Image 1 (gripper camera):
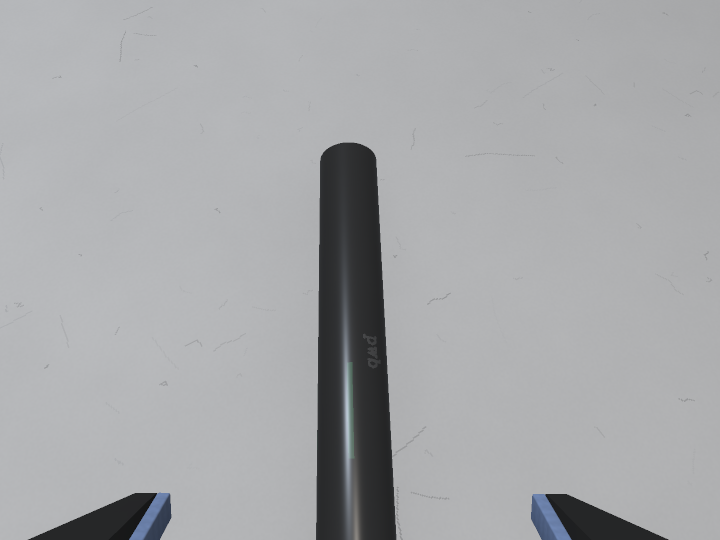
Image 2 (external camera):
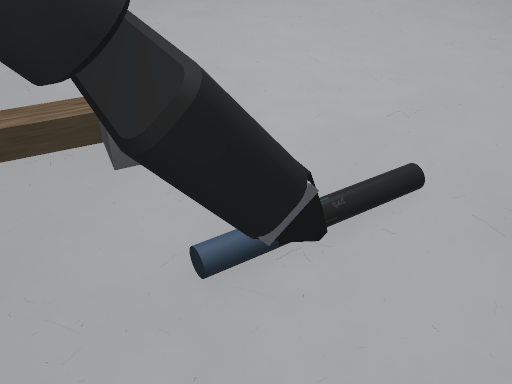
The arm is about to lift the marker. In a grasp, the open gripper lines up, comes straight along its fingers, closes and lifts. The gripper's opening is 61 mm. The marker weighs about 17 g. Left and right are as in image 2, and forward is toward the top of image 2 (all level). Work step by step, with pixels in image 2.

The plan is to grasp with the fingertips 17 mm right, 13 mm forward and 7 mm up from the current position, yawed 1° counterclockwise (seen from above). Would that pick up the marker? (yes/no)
Open fingertips: [278, 140] and [352, 198]
Their height above the table: 37 mm
Way in: clear.
Between the pads: nothing. They close 25 mm short of it.
Answer: no
